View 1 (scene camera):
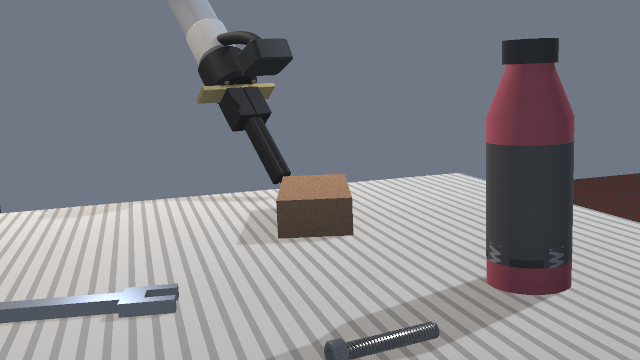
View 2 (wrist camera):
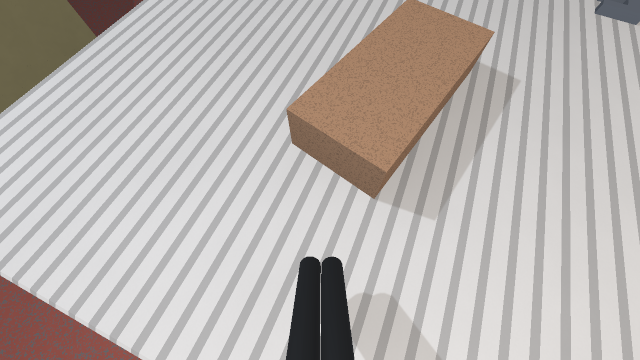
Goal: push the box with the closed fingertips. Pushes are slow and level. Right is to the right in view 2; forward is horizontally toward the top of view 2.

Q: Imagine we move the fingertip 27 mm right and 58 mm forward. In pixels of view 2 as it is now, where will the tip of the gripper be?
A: (375, 152)

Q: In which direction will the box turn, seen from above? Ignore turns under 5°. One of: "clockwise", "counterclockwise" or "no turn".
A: no turn
